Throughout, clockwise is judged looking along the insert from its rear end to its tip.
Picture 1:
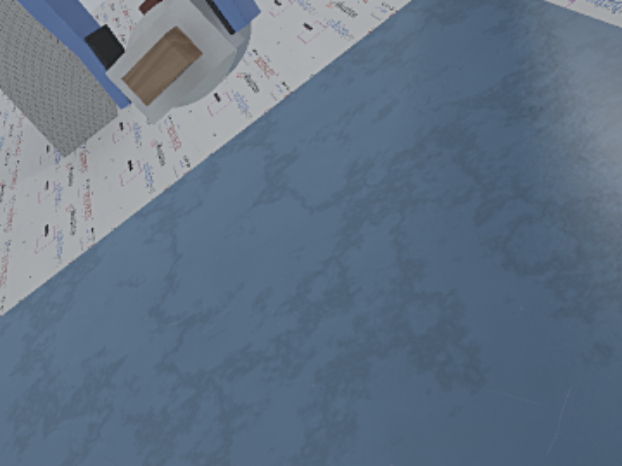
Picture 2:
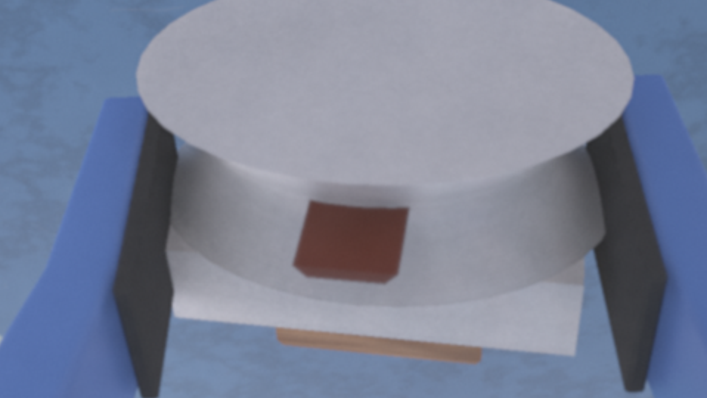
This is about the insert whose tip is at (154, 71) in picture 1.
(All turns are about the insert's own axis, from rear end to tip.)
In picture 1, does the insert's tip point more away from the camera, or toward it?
toward
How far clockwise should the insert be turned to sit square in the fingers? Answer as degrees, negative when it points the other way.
-9
